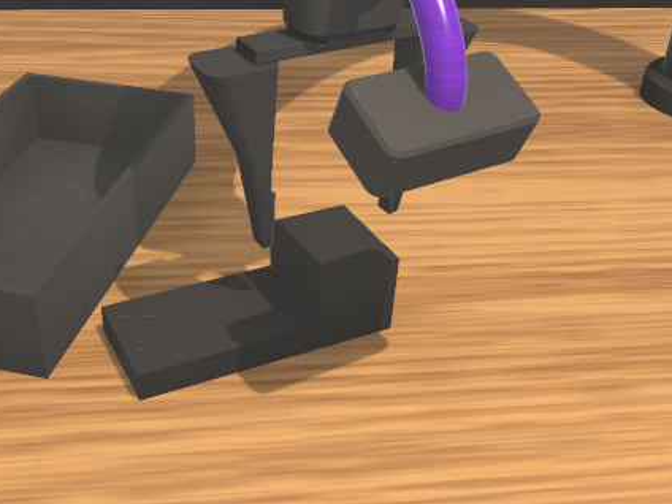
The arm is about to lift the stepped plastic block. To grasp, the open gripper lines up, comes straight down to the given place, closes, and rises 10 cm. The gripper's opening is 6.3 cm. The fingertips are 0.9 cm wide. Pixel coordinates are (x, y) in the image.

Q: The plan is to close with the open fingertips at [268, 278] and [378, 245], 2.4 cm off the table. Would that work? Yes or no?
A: Yes
